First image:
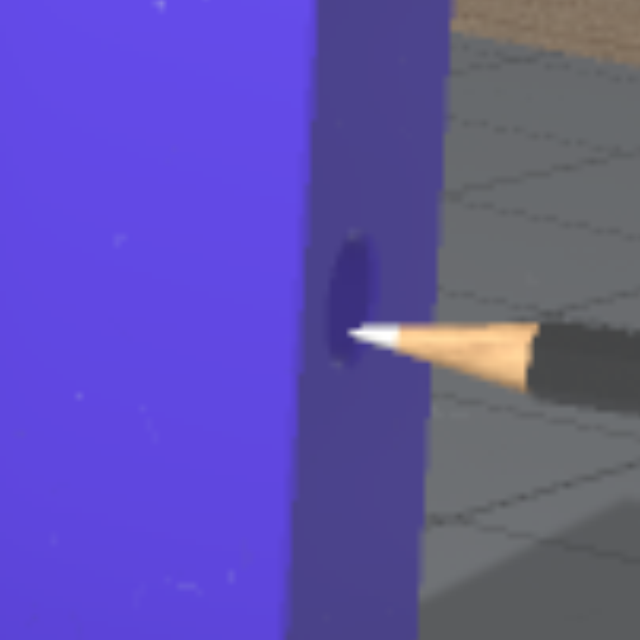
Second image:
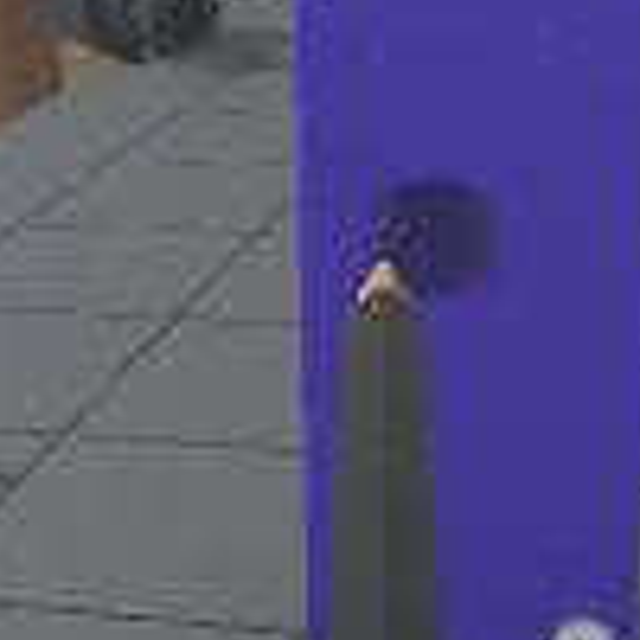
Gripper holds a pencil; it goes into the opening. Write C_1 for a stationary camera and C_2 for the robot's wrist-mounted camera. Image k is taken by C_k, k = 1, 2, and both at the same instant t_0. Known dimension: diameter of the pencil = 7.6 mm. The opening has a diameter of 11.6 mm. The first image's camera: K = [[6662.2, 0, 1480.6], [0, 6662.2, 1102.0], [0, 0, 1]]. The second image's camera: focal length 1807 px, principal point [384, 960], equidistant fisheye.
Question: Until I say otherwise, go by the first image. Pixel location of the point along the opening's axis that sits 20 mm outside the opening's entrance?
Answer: [562, 332]
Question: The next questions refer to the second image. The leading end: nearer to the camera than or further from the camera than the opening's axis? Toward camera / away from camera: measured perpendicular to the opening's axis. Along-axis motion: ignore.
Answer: further
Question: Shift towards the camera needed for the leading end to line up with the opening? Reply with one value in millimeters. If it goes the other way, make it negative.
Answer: 1.9
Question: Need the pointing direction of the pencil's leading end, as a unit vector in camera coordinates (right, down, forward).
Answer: [0.00, -0.64, 0.76]
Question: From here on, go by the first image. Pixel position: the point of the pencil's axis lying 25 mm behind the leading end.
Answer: [618, 371]
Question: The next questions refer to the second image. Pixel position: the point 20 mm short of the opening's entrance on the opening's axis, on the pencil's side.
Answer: [436, 310]
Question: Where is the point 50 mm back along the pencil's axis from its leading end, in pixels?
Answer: [384, 490]
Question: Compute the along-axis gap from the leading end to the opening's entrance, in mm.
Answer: 2.0 mm
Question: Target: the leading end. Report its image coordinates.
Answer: [384, 264]
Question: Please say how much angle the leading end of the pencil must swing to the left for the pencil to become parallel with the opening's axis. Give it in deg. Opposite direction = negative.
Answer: -1
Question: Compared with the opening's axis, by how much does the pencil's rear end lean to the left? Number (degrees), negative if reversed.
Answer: -1
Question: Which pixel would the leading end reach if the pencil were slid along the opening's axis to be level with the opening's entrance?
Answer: [384, 258]
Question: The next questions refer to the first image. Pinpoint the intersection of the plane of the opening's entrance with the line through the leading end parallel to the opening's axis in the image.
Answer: [332, 329]
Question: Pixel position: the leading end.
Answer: [353, 332]
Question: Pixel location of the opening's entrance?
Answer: [353, 300]
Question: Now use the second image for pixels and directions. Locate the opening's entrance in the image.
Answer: [434, 240]
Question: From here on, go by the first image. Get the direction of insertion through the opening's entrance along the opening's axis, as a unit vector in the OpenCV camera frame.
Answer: [-0.97, -0.16, 0.18]
